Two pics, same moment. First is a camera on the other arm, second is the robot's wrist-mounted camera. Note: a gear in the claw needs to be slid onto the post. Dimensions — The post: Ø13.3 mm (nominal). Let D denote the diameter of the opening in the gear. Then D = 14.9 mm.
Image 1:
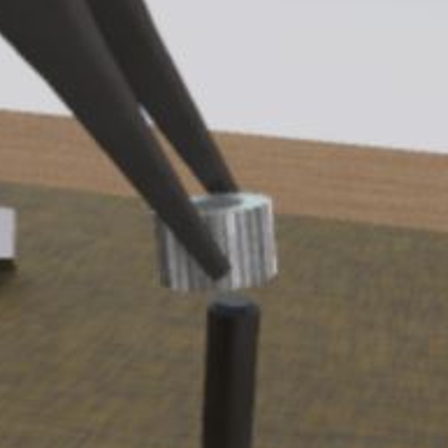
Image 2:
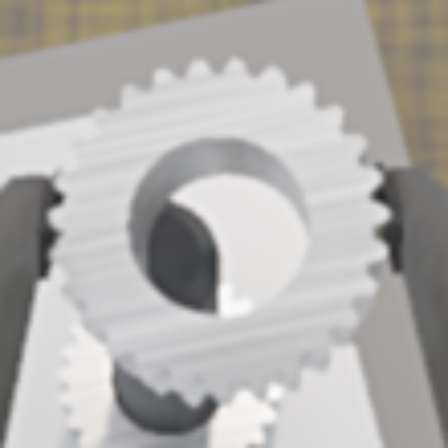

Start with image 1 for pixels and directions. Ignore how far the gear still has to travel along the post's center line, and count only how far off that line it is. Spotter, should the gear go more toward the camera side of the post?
No
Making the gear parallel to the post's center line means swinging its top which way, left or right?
right
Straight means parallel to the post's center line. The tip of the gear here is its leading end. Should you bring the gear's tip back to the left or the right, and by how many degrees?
The left, 8°
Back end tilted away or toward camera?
away
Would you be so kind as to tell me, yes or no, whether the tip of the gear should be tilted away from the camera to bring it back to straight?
Yes
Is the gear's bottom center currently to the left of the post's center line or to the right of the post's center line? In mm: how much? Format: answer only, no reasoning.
4 mm left
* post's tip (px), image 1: [234, 299]
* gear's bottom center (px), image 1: [218, 276]
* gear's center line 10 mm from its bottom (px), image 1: [214, 235]
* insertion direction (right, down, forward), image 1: [-0.05, 0.91, 0.41]
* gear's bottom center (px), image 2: [227, 256]
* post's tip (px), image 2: [152, 255]
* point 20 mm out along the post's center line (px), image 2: [141, 185]
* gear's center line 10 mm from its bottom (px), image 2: [222, 238]
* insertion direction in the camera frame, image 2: [-0.02, 0.28, 0.96]
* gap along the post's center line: 8 mm
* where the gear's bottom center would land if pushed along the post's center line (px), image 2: [227, 280]
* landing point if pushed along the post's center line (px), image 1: [217, 307]
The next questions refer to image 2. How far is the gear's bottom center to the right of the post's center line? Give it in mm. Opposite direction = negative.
7
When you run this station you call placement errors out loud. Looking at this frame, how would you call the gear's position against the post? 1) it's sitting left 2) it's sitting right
2
